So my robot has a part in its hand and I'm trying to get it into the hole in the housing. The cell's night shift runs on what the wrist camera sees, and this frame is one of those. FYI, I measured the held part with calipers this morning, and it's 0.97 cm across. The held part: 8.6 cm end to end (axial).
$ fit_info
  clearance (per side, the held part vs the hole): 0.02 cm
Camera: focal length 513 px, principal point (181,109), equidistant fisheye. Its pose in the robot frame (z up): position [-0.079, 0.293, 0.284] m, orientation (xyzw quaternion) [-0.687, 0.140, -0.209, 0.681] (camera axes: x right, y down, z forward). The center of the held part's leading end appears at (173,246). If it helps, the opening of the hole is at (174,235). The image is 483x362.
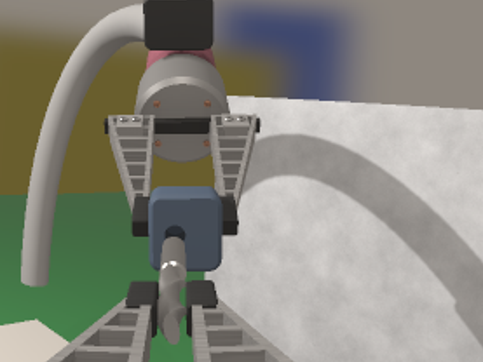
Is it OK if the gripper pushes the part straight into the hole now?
Yes. It's lined up and straight, so guide it straight in.
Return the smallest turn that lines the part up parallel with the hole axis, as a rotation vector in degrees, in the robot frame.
[0, 0, 0]
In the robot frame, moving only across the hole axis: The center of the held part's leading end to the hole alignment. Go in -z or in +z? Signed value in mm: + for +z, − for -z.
0
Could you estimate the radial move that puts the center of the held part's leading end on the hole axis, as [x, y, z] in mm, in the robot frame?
[0.4, -0.2, -0.2]
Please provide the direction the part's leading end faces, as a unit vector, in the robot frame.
[0.47, 0.88, 0.02]
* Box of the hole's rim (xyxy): [164, 225, 185, 245]
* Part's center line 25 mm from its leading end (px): (173,263)
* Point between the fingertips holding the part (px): (172,295)
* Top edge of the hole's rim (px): (174,225)
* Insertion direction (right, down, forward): [-0.01, 0.00, 1.00]
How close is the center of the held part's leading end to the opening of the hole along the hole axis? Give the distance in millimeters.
Hard to tell when looking along the axis: about 6 to 31 mm. A side view would help.
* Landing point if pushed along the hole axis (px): (173,235)
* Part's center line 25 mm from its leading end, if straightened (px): (173,263)
